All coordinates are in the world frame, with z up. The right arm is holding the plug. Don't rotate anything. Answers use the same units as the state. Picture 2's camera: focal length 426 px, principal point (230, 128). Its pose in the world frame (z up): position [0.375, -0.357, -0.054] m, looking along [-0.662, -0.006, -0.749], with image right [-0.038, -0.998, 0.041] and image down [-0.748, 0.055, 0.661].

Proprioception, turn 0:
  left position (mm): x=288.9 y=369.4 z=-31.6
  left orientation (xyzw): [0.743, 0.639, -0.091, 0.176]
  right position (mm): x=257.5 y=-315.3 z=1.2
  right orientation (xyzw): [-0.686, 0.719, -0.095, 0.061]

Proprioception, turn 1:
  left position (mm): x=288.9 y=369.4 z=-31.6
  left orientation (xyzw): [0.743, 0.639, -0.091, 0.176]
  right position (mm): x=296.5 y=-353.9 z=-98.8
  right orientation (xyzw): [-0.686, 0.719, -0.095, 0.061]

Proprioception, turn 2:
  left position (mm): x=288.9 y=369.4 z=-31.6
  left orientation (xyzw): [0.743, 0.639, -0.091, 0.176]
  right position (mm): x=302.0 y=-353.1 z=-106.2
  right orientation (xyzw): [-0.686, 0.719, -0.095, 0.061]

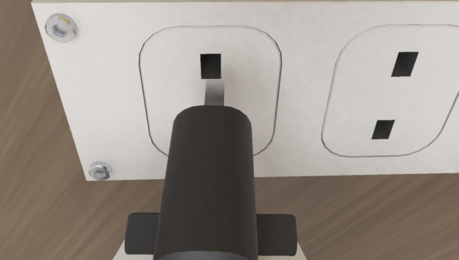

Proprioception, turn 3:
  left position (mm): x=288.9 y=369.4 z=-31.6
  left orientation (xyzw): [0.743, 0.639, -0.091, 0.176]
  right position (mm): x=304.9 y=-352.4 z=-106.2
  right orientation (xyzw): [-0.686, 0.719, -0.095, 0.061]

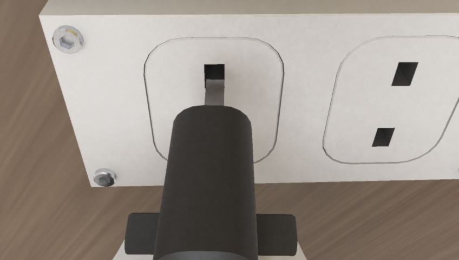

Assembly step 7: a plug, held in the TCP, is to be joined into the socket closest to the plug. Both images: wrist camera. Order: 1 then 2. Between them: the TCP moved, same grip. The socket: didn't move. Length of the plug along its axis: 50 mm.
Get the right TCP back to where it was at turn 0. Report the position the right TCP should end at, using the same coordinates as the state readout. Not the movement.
x=257.5 y=-315.3 z=1.2
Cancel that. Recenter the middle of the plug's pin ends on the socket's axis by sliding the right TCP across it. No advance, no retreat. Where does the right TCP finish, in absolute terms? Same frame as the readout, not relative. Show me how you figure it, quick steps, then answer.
Now at x=304.9 y=-352.4 z=-106.2
Move by x=-4.6 y=0.4 z=0.0
x: 304.9 - 4.6 = 300.3
y: -352.4 + 0.4 = -352.0
z: -106.2 + 0.0 = -106.2
So: x=300.3 y=-352.0 z=-106.2
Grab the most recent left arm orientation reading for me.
[0.743, 0.639, -0.091, 0.176]
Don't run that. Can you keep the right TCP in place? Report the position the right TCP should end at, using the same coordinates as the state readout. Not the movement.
x=304.9 y=-352.4 z=-106.2
